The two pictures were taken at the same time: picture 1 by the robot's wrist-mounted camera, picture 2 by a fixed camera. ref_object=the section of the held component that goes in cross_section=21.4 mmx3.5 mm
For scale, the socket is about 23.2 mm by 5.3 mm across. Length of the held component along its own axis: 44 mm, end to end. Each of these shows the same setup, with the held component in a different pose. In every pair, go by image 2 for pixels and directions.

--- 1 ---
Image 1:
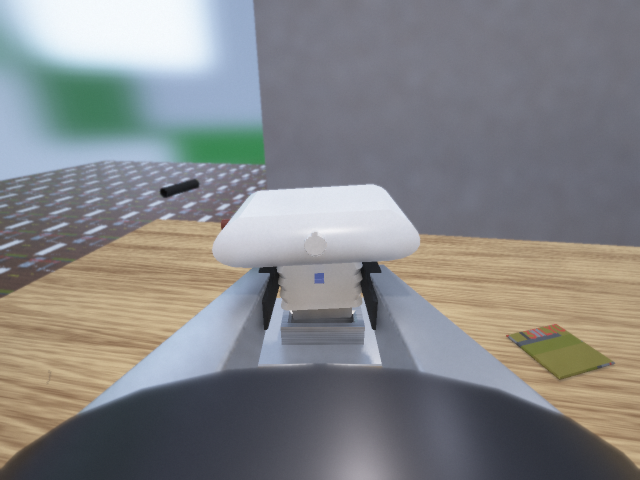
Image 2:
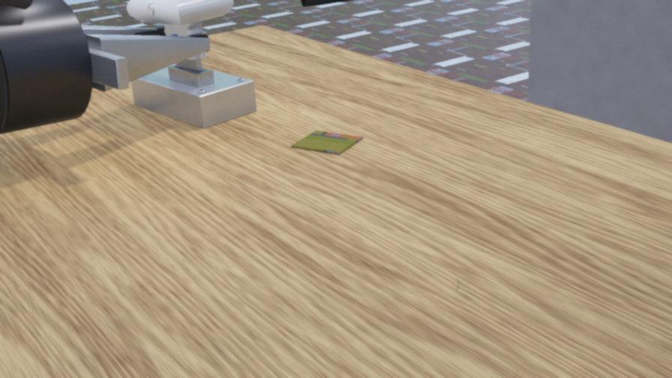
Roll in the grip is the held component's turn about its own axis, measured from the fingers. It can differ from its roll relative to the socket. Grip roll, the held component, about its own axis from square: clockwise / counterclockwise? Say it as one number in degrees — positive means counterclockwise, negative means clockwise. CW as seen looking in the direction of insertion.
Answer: 0
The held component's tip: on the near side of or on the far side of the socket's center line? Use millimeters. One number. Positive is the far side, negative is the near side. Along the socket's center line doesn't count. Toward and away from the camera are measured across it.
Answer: -0.3
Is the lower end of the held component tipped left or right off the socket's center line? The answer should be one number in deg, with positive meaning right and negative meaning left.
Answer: 2
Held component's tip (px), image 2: [189, 67]
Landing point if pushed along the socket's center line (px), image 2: [189, 68]

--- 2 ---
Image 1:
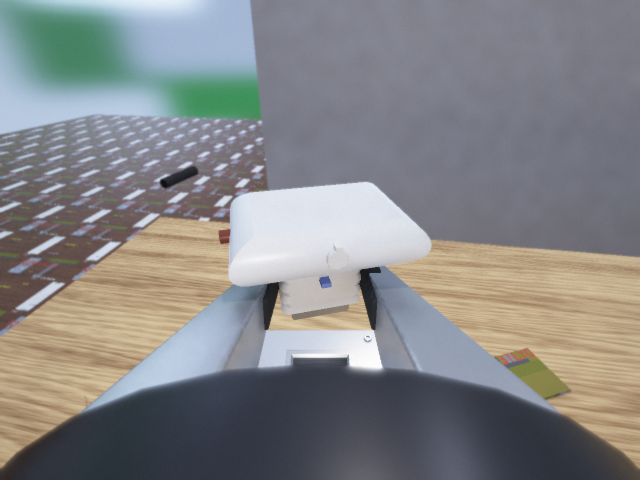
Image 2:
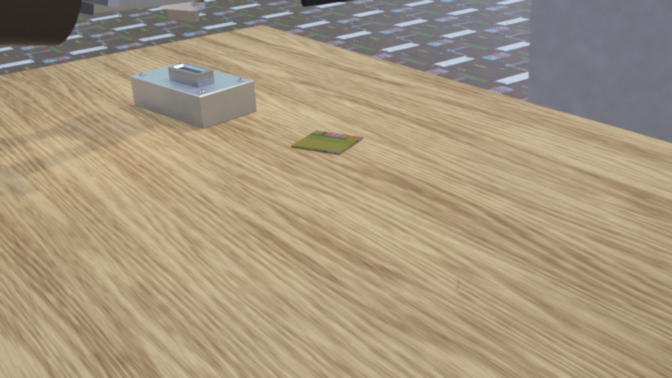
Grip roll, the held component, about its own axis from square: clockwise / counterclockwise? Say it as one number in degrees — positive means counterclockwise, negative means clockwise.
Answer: 14
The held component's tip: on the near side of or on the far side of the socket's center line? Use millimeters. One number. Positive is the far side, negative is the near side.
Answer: -0.1
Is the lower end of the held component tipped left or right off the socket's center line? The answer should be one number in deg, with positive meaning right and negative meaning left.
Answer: 0
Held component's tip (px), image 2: [183, 20]
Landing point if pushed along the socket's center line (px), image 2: [189, 68]

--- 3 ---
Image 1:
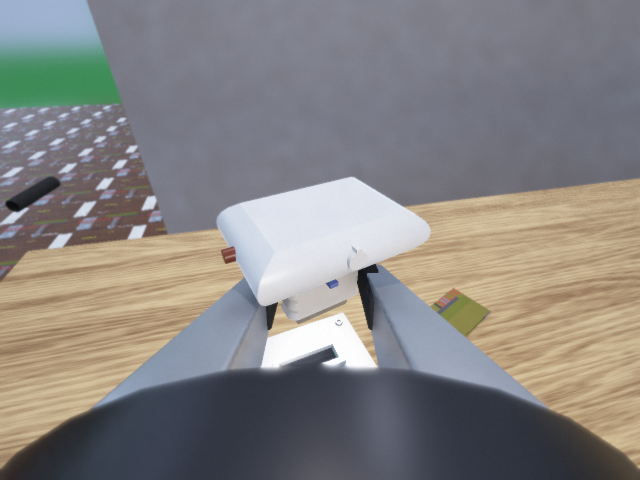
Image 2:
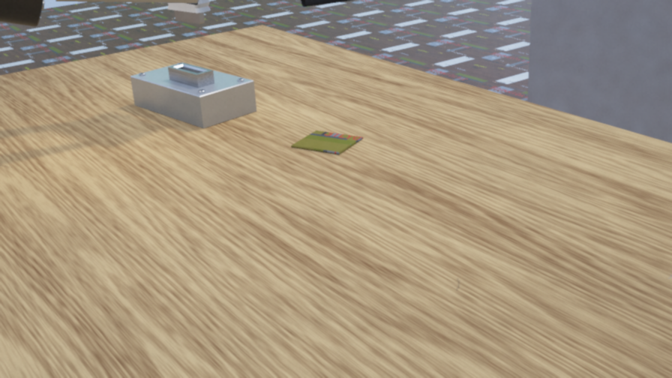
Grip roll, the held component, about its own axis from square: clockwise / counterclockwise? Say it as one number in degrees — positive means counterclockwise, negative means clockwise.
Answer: 30
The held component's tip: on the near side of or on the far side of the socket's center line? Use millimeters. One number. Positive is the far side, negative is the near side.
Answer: -4.0
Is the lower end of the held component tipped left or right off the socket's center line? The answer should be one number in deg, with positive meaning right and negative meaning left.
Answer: -1
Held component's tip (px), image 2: [190, 21]
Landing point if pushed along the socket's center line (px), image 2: [195, 69]
